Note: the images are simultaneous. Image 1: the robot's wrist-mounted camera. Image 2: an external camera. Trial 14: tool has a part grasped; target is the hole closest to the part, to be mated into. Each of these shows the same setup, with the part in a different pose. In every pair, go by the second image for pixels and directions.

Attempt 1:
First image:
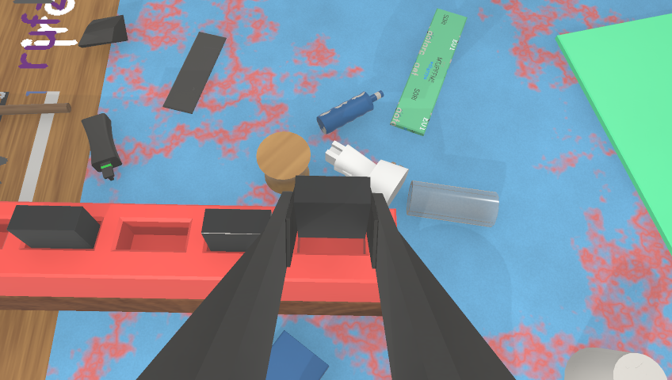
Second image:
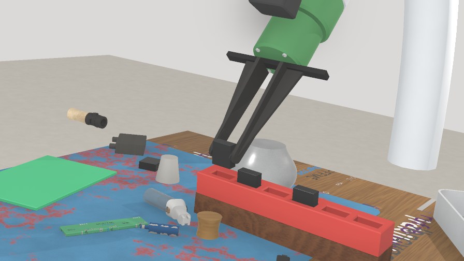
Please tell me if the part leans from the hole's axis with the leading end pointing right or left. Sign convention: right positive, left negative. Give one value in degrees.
0
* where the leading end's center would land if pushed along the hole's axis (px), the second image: [223, 174]

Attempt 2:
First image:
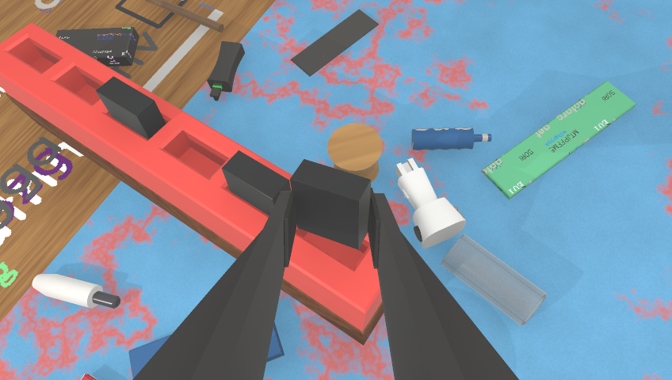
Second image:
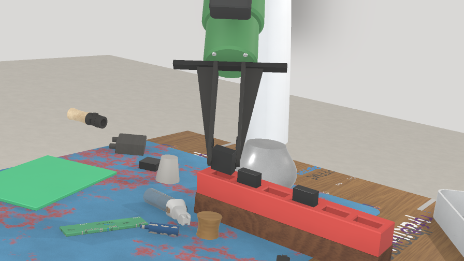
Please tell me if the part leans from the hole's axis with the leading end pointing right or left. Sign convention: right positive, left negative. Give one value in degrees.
-1
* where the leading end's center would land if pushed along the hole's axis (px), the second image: [222, 174]

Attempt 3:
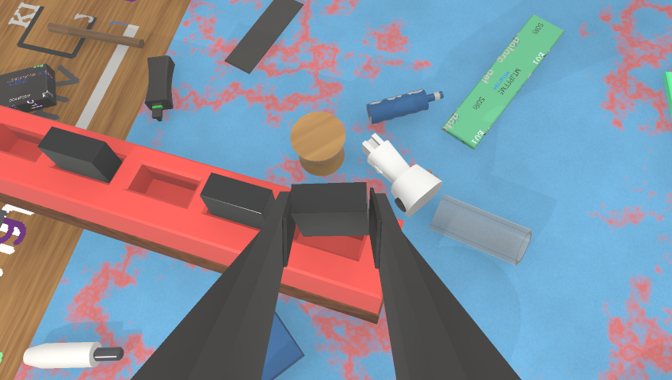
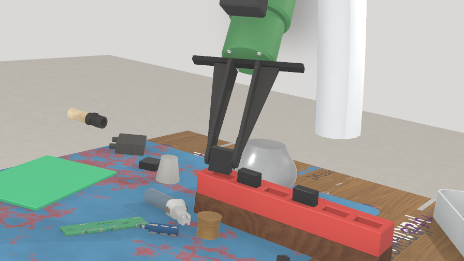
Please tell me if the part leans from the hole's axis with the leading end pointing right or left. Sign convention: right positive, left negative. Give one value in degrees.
-5
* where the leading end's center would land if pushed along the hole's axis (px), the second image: [219, 174]

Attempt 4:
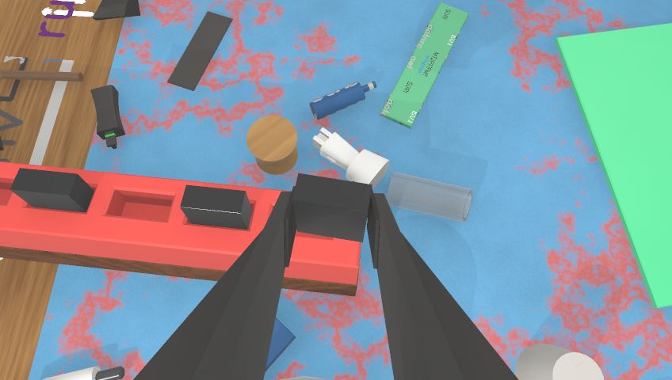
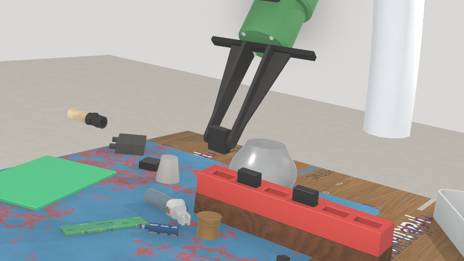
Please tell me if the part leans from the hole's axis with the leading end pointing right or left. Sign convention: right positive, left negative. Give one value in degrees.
0
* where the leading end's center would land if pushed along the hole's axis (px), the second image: [218, 168]

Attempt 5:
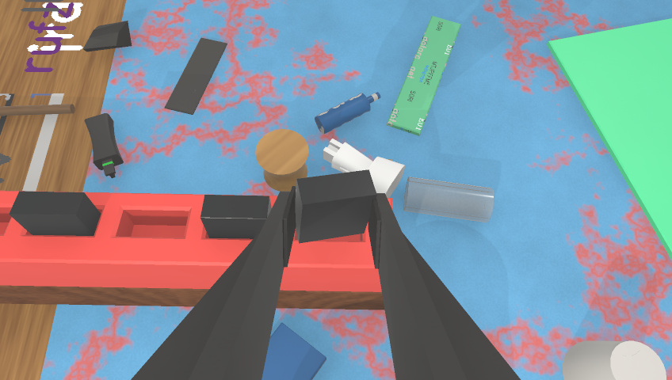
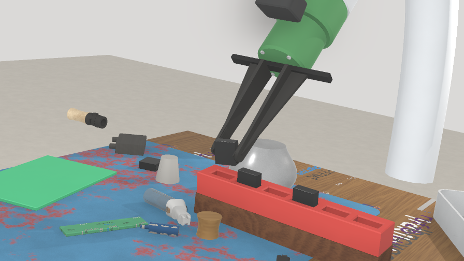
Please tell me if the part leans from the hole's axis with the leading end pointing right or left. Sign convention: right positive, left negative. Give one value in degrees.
4
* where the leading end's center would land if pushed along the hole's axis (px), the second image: [226, 172]

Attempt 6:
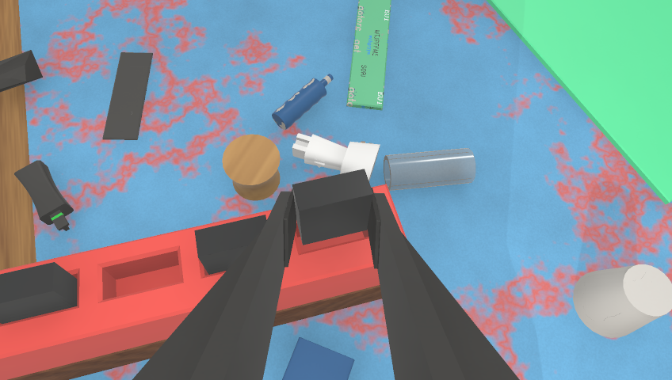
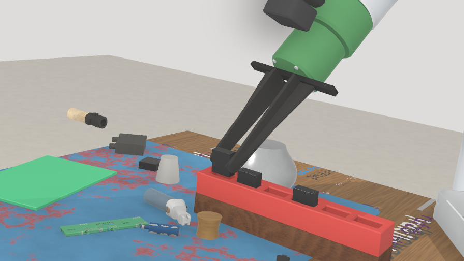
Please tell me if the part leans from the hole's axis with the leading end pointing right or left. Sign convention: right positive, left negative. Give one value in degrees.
0
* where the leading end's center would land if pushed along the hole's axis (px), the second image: [223, 174]
